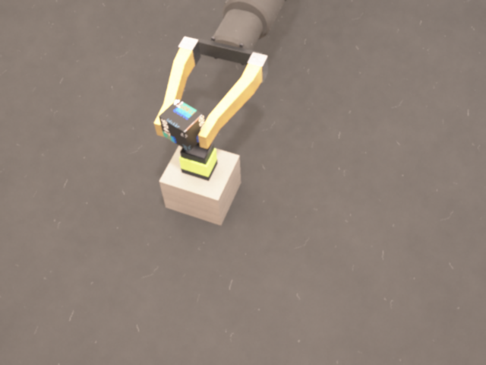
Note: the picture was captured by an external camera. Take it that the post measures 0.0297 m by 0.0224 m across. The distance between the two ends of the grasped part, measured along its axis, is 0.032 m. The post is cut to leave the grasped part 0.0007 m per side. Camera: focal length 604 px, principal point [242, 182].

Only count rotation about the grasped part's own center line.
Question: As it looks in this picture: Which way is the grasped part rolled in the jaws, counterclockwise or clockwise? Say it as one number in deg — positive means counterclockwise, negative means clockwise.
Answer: -17.1

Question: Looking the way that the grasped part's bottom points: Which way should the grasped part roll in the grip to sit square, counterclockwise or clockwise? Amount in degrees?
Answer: 17.1° counterclockwise

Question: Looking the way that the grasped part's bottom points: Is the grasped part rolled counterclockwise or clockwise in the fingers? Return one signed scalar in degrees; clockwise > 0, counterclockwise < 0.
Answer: 17.1

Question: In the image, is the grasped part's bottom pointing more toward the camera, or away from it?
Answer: away
